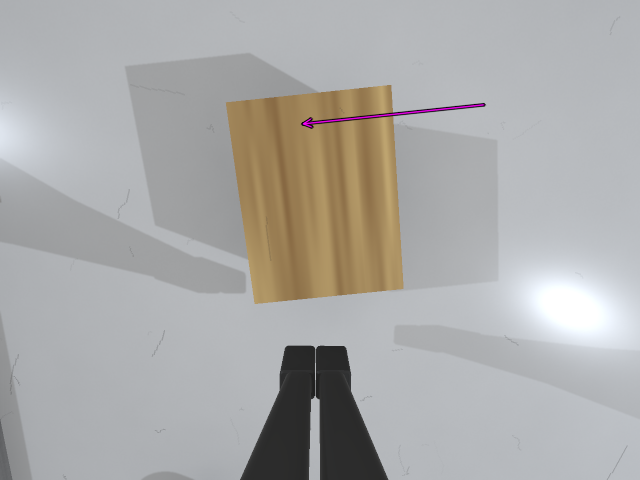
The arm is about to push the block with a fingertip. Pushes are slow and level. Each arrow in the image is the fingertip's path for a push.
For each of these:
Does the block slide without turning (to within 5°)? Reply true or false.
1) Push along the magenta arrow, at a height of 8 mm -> false
